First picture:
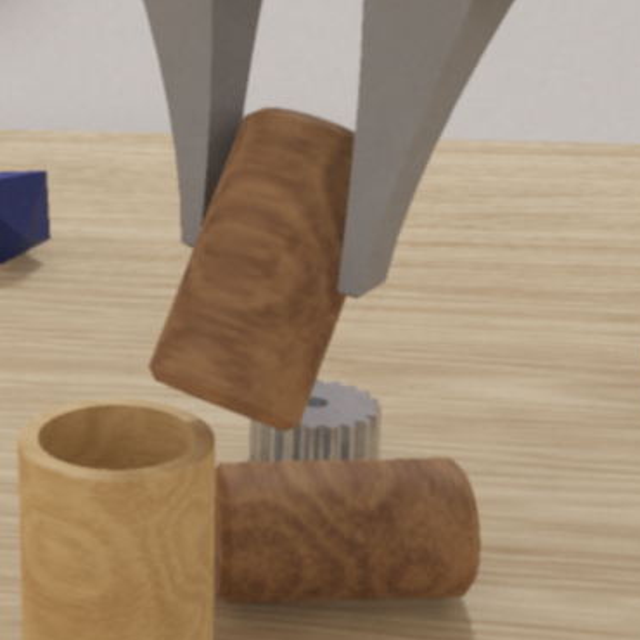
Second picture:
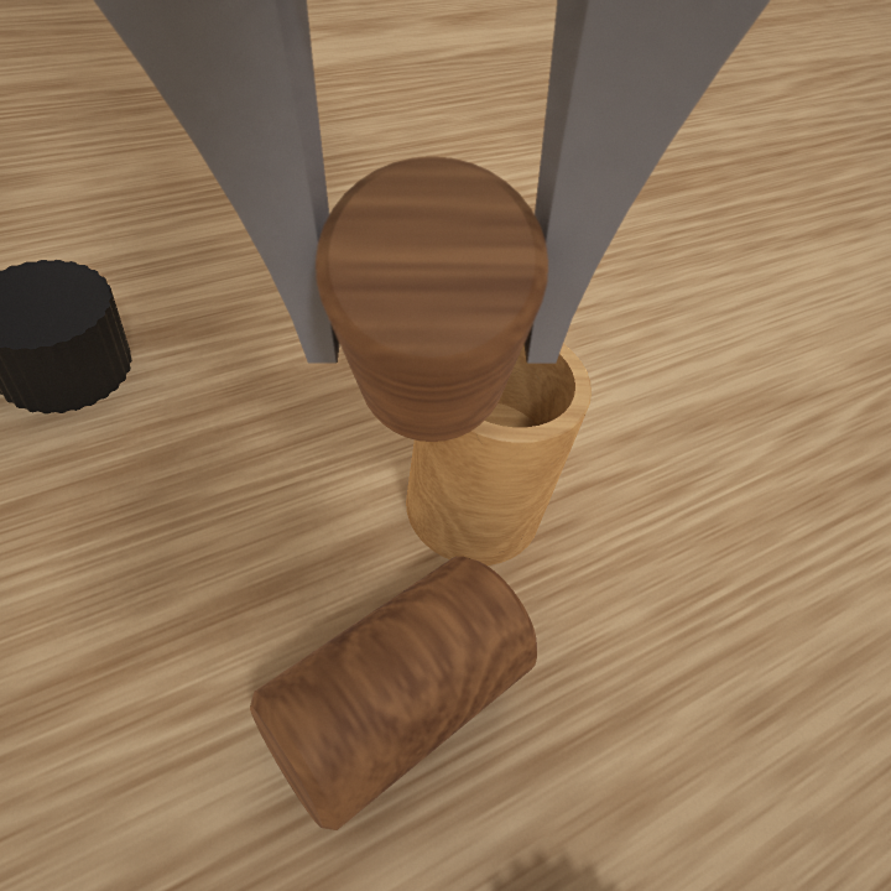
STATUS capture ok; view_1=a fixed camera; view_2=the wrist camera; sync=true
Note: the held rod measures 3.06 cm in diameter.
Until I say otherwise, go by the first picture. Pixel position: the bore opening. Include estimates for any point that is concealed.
(116, 435)

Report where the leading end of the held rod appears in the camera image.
(219, 405)

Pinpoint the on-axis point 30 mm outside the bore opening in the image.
(115, 287)

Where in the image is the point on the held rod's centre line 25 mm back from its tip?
(265, 283)

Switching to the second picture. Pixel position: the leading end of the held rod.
(431, 370)

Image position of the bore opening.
(508, 375)

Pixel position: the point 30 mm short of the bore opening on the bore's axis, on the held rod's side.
(537, 266)

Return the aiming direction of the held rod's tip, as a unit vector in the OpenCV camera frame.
[0.00, 0.16, 0.99]

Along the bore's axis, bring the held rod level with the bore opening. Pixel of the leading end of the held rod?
(428, 396)

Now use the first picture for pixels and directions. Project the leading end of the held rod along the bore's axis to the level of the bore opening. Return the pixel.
(218, 444)

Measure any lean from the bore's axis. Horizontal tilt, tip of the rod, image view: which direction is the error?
Left

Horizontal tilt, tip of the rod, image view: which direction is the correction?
Right

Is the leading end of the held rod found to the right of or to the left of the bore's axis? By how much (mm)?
19.7 mm right

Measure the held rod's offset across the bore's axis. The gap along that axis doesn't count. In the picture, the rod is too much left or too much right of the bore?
Too much right

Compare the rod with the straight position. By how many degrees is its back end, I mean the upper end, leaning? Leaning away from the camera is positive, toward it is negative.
+22.8°

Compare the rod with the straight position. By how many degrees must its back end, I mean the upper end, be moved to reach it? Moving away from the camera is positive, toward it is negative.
-22.8°

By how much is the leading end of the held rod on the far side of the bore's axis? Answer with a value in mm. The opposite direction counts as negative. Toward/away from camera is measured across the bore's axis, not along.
-3.4

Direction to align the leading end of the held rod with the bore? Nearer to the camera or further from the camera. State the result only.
Further
